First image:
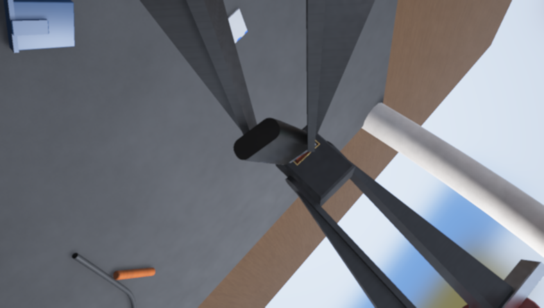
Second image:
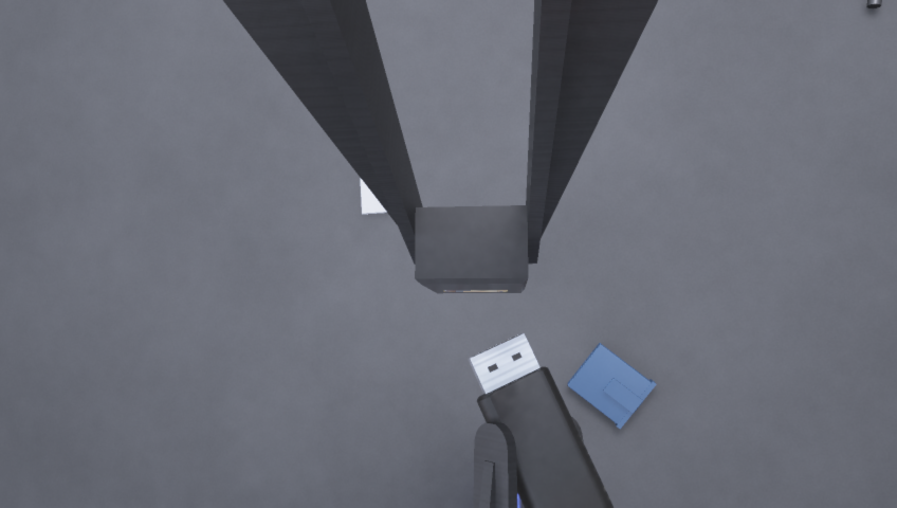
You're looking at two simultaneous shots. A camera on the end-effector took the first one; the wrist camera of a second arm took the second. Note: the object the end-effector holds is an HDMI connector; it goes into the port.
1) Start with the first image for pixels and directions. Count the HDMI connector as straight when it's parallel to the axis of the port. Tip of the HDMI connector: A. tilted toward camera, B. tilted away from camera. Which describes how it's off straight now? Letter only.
B
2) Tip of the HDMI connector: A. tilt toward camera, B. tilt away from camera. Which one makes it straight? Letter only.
A
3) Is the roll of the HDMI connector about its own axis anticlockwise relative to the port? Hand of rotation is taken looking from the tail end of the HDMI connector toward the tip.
No
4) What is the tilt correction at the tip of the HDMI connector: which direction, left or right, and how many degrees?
Left, 17.7°
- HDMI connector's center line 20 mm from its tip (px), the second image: [532, 427]
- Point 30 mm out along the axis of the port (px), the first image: [304, 122]
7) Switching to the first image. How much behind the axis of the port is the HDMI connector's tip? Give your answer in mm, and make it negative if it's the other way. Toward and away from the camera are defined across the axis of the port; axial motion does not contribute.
-5
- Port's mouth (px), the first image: [304, 150]
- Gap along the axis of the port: 13 mm
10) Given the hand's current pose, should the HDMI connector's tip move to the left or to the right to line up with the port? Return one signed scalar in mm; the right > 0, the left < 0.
2
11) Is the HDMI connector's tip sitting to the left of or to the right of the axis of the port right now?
Left
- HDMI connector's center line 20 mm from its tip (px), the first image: [284, 146]
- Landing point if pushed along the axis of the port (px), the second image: [494, 290]
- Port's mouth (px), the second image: [475, 291]
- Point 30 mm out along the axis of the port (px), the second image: [476, 420]
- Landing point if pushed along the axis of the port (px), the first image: [301, 160]
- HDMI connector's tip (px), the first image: [300, 149]
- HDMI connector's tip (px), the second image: [494, 345]
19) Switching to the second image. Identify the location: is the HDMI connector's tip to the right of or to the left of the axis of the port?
Right
